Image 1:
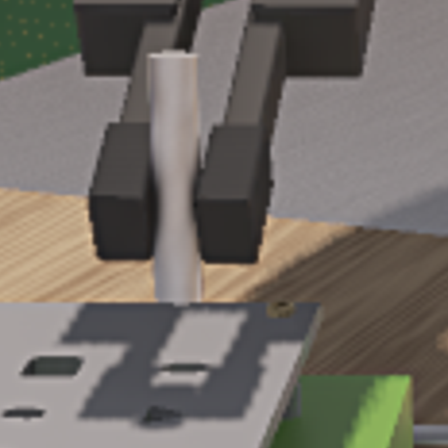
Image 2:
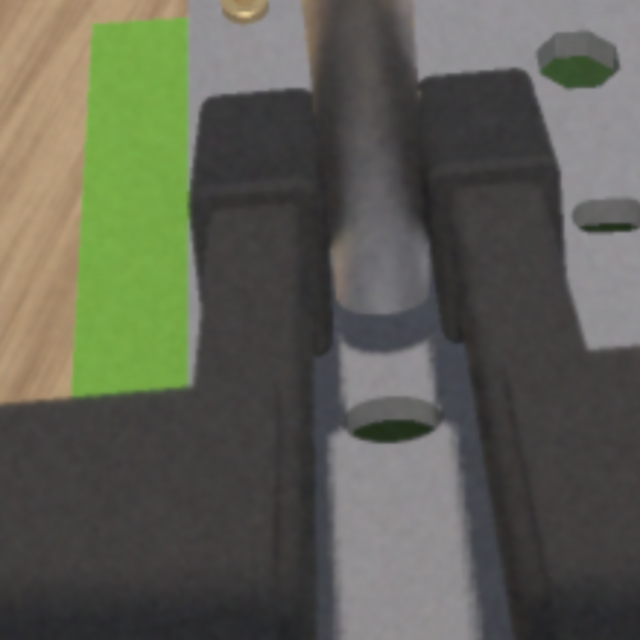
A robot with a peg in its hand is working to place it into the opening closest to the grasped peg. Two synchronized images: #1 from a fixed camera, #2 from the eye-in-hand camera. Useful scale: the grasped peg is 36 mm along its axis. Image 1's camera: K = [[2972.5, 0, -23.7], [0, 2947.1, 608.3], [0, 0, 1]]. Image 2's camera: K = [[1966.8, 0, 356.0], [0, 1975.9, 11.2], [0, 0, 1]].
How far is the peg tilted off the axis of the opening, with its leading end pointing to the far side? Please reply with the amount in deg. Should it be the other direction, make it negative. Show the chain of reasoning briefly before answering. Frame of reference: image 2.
Leading end at (383, 294)
30 mm back along its center line: (358, 16)
If it were straight, that would be at (372, 1)
The difference has a component of 13.7 px to the near side
At about 10.39 px/mm, that's 13.7 / 10.39 = 1.3 mm
Its tail end leans asin(1.3 / 30) = 2° that way, so its leading end points to the far side
Answer: 2
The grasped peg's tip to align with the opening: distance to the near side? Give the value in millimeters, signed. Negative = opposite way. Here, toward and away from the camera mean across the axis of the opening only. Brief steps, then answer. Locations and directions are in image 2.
Image 2: leading end at (383, 294), opening at (392, 418)
Image 1: leading end at (178, 299), opening at (185, 367)
Let g be the gap along the axis, d the offset away from image 2's camera, and s the offset to the right in image 2
s ≈ -0.3 mm
In image 2 it looks 9.2 mm out along the axis: 0.58 g + 0.81 d = 9.2
In image 1 it looks 10.0 mm out along the axis: 0.94 g - 0.33 d + 0.08 s = 10.0
Solving: g = 11.7 mm, d = 3.0 mm
Answer: 3.0
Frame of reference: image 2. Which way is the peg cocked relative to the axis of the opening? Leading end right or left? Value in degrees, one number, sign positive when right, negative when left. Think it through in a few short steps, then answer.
Leading end at (383, 294)
30 mm back along its center line: (358, 16)
If it were straight, that would be at (372, 1)
The difference has a component of 13.9 px left
At about 15.28 px/mm, that's 13.9 / 15.28 = 0.9 mm
Its tail end leans asin(0.9 / 30) = 2° that way, so its leading end points right
Answer: 2
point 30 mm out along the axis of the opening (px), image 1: (173, 174)
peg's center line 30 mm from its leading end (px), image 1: (174, 99)
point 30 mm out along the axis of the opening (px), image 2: (382, 157)
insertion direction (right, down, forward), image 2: [0.03, 0.73, 0.68]
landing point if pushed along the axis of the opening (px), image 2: (387, 388)
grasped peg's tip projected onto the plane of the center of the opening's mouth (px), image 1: (182, 374)
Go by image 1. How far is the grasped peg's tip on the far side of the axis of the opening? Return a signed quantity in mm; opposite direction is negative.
-2.9
